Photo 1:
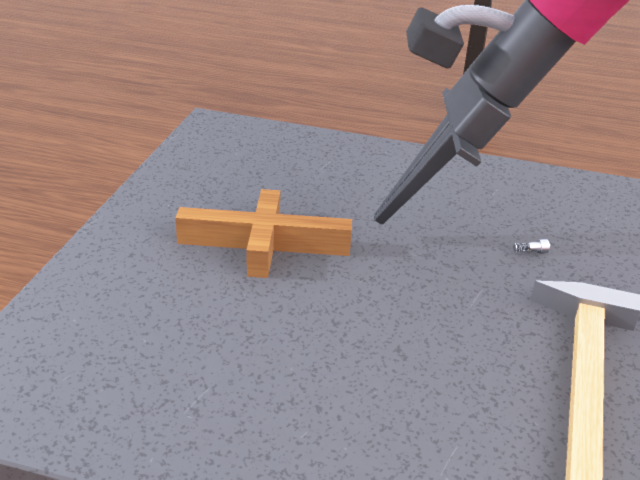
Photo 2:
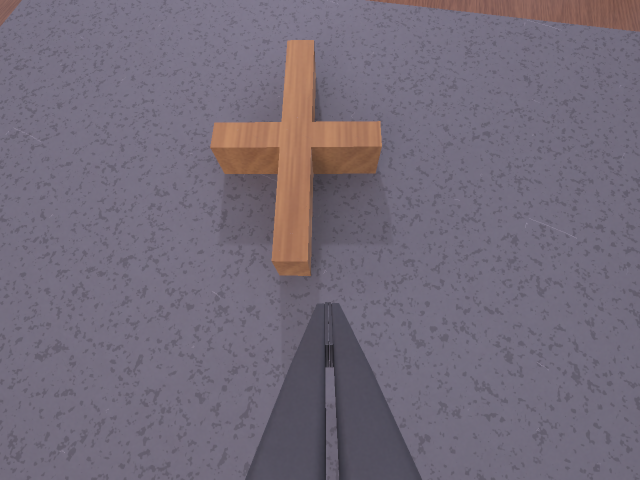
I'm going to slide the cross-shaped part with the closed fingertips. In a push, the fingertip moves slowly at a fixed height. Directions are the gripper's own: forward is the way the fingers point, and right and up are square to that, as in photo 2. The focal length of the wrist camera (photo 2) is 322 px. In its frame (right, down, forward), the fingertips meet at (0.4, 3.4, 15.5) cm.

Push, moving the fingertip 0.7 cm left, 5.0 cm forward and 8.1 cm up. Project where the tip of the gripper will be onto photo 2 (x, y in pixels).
(311, 147)

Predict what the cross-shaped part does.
It slides along with almost no turn.
